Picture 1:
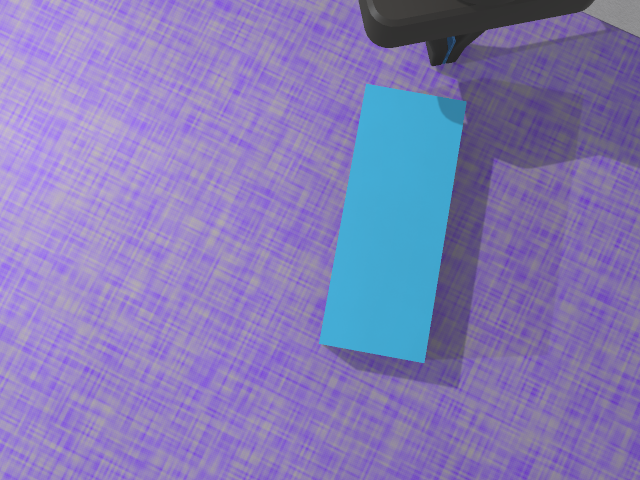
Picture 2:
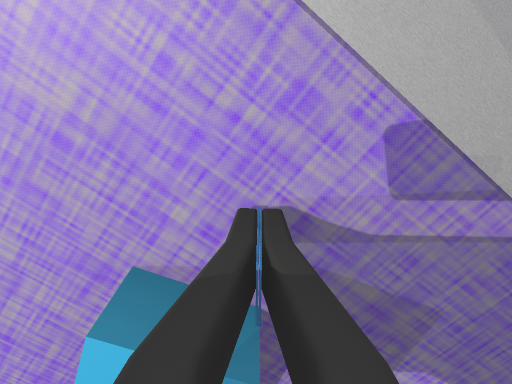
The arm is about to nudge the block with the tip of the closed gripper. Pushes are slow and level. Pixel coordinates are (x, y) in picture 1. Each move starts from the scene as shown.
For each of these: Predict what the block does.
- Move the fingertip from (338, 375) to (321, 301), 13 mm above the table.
It slides, and turns clockwise by about 15° (seen from above).
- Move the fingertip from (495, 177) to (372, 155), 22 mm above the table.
It slides, and turns counterclockwise by about 35° (seen from above).
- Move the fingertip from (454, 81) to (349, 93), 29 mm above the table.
It slides, and turns counterclockwise by about 15° (seen from above).
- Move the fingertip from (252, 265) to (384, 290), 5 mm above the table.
It slides, and turns counterclockwise by about 30° (seen from above).
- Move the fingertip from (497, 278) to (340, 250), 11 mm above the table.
It slides, and turns clockwise by about 45° (seen from above).
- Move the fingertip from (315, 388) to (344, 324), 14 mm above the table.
It slides along with almost no turn.
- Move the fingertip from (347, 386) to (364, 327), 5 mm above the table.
It slides along with almost no turn.
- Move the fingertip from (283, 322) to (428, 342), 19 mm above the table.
It slides, and turns counterclockwise by about 40° (seen from above).
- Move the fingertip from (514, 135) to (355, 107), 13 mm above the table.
It slides, and turns counterclockwise by about 40° (seen from above).
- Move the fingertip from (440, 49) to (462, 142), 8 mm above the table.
It slides, and turns clockwise by about 10° (seen from above).
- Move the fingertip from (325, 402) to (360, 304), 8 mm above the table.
It slides along with almost no turn.
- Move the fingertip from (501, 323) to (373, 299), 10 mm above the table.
It slides, and turns clockwise by about 25° (seen from above).
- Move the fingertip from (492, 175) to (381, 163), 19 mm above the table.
It slides, and turns counterclockwise by about 30° (seen from above).
